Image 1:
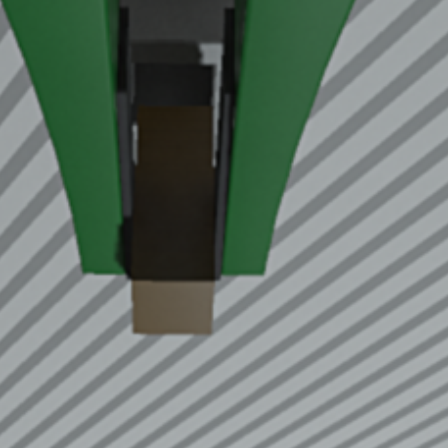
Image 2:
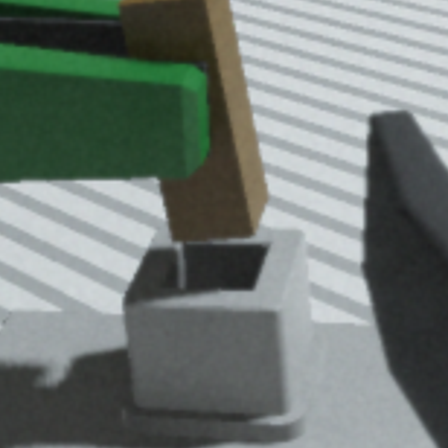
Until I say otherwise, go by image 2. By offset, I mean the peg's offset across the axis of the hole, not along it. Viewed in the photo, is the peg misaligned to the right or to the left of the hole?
Right

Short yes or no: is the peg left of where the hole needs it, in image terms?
No

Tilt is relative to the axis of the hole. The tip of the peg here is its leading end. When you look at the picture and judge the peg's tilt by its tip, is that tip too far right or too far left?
The tip is too far right.

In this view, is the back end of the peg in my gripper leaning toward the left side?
Yes
